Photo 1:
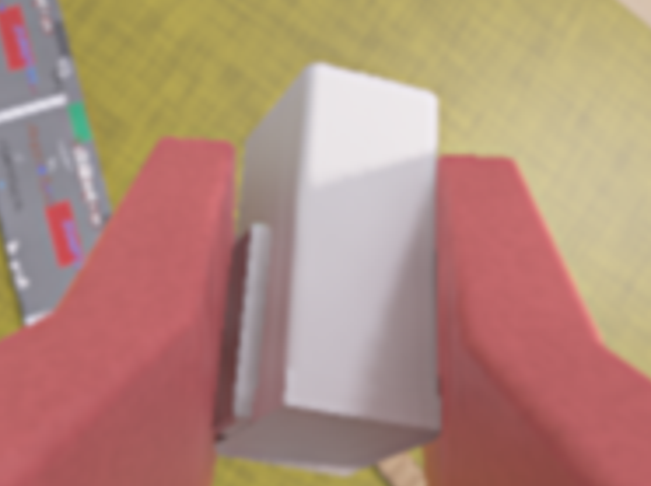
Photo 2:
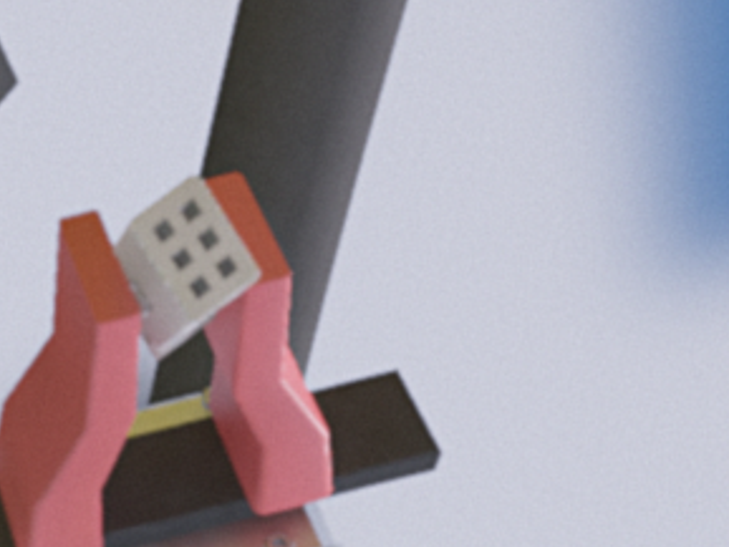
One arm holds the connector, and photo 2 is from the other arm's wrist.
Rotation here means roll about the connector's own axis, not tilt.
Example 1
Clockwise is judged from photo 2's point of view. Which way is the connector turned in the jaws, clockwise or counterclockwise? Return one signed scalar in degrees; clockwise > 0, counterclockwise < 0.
-22
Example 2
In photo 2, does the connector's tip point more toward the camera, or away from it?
Toward
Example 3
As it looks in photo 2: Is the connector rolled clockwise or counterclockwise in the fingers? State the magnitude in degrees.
Counterclockwise, 22 degrees
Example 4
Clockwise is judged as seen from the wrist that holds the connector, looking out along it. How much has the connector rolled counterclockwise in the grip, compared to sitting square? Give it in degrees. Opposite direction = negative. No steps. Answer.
-22
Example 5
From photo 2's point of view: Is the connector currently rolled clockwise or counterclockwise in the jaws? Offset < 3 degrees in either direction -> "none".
Counterclockwise
